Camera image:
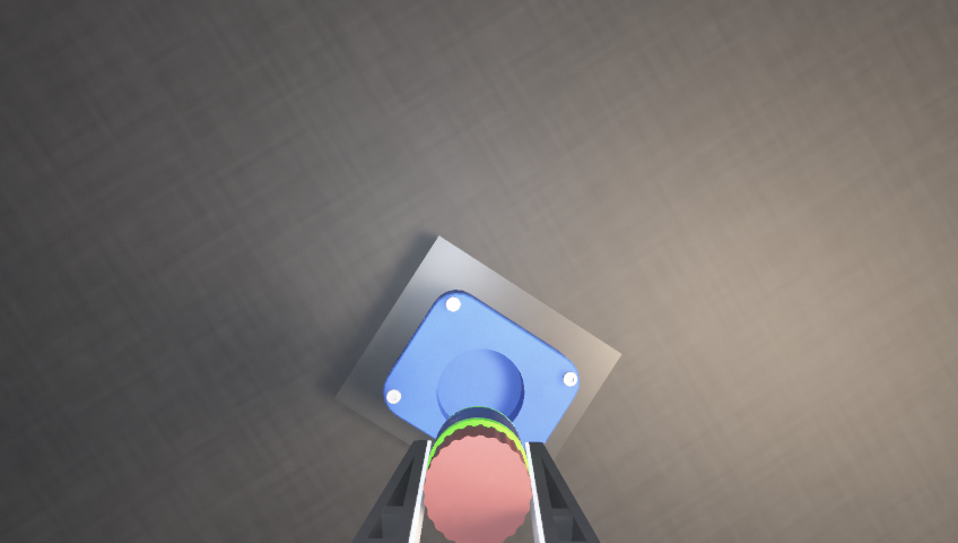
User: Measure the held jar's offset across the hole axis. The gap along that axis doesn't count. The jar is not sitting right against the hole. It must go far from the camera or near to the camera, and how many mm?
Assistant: Near to the camera, by 2 mm.

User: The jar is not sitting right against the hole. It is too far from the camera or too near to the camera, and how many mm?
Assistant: Too far from the camera, by 2 mm.

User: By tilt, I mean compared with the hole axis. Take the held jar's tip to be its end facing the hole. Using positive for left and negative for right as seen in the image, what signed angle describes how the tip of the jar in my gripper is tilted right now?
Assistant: -2°

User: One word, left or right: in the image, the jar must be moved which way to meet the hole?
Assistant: right

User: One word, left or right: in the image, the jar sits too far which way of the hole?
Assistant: left

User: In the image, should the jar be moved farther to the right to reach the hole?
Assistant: Yes

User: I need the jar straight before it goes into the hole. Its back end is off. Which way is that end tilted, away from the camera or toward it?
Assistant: Toward the camera.

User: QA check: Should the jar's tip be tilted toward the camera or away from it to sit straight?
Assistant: The tip should be tilted 8° toward the camera.

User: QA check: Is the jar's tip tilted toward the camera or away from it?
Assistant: The tip is tilted 8° away from the camera.
